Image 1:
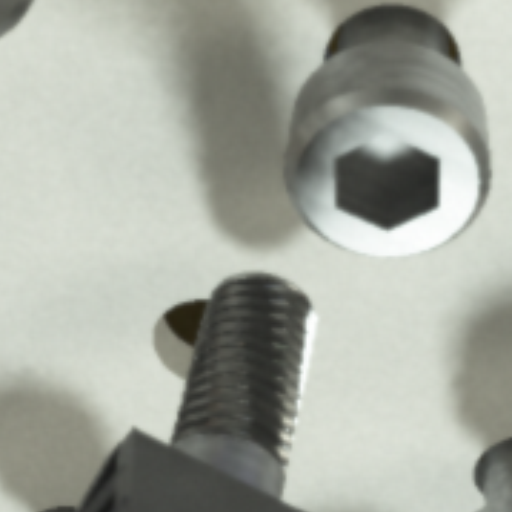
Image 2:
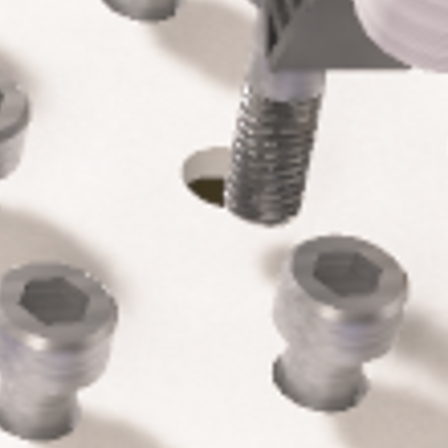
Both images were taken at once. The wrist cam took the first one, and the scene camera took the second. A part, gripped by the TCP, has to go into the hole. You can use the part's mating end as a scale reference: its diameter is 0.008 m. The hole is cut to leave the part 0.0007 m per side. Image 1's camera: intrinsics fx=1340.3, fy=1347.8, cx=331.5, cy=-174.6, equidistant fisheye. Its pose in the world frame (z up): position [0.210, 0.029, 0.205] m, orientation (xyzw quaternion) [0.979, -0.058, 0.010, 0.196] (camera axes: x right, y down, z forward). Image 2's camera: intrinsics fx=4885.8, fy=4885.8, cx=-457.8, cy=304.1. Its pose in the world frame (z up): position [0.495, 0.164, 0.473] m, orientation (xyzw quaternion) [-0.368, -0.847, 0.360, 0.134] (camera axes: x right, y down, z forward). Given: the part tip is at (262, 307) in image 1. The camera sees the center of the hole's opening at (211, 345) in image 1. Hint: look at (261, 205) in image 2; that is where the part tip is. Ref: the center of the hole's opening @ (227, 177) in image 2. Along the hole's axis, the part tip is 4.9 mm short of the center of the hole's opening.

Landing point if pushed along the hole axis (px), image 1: (269, 266)
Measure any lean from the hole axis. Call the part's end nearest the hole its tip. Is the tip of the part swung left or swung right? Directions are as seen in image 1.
It's swung right.
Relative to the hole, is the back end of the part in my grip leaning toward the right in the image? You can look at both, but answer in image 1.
No
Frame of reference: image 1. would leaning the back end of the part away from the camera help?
no
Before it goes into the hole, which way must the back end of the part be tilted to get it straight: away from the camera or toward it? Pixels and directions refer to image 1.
The back end must be tilted 6° toward the camera.
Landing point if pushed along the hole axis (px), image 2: (253, 241)
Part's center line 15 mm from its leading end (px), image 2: (284, 82)
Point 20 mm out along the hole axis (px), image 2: (262, 28)
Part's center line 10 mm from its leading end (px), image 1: (238, 411)
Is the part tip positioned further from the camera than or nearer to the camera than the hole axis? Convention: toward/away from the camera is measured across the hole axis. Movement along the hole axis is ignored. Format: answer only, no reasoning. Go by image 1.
Nearer
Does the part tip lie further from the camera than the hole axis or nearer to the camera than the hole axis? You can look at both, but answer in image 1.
Nearer
